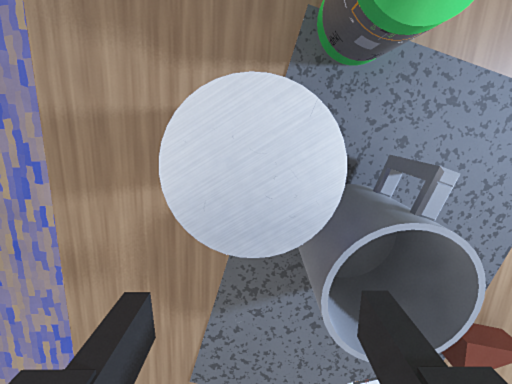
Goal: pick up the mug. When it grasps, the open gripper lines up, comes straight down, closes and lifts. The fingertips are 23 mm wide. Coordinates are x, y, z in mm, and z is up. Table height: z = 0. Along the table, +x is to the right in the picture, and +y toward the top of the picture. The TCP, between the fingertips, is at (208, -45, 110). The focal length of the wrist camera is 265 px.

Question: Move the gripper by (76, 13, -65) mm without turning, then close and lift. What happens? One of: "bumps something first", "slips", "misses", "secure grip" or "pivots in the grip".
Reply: secure grip

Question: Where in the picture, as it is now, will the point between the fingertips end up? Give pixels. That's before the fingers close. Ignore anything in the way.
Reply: (371, 229)

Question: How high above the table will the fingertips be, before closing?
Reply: 45 mm

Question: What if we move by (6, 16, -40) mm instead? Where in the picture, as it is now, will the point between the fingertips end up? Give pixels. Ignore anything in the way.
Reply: (267, 240)

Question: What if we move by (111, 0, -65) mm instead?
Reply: (421, 246)
